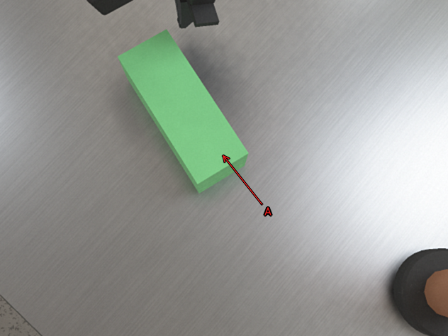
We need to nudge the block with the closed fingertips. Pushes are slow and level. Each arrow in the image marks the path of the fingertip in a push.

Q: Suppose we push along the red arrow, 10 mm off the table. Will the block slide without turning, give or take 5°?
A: Yes
